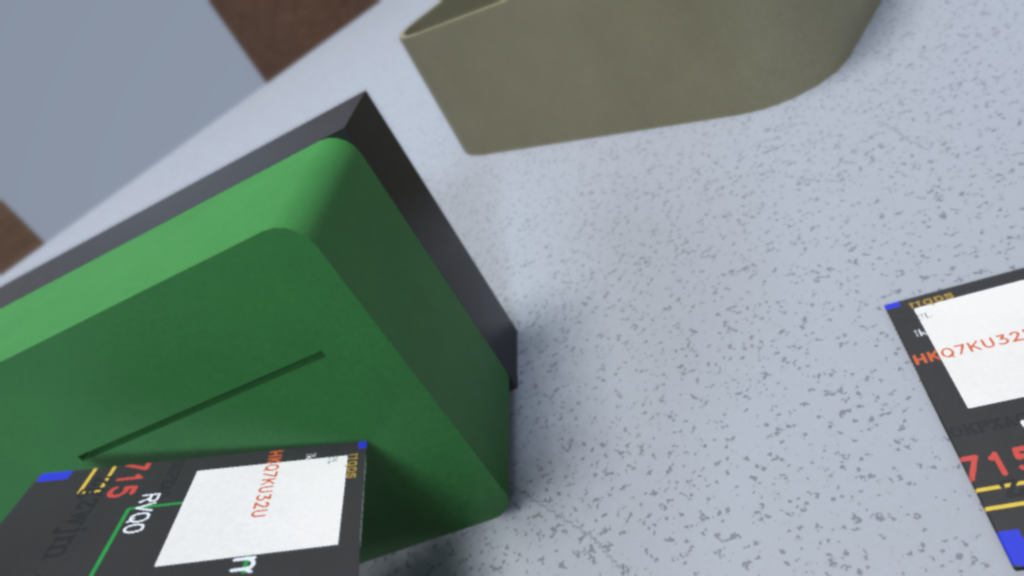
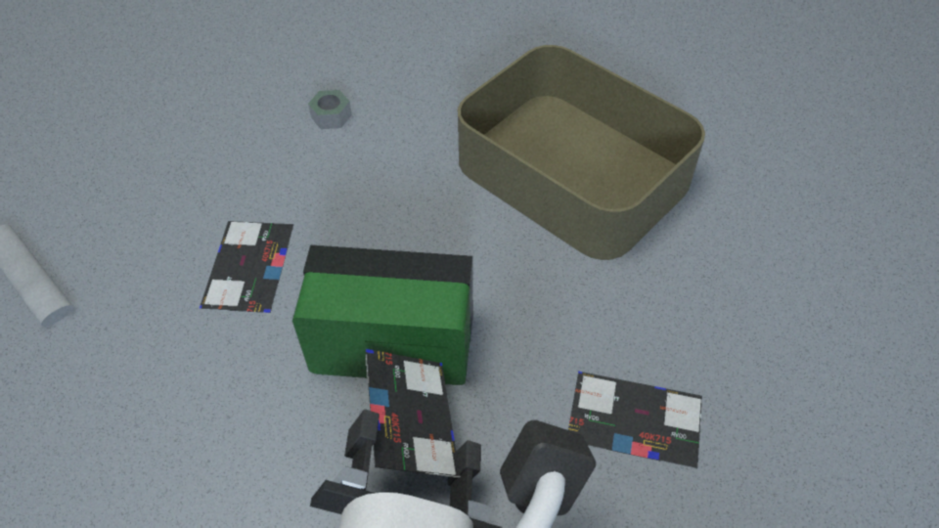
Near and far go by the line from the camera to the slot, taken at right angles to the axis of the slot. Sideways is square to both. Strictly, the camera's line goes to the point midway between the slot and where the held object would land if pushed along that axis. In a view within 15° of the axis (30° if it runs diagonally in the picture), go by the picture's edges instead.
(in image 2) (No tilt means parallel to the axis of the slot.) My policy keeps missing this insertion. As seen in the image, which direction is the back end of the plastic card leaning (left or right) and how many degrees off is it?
Right, 13 degrees
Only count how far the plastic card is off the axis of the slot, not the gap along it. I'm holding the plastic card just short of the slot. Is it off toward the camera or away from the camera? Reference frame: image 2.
It's off away from the camera.
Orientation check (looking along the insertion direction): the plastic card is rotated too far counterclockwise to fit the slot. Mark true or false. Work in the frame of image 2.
False
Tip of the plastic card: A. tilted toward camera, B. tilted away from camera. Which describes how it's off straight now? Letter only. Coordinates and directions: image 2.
B
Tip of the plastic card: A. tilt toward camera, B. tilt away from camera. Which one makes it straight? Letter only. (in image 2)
A
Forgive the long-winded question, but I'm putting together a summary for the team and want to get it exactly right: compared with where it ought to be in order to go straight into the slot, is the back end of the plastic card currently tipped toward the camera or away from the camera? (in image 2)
Toward
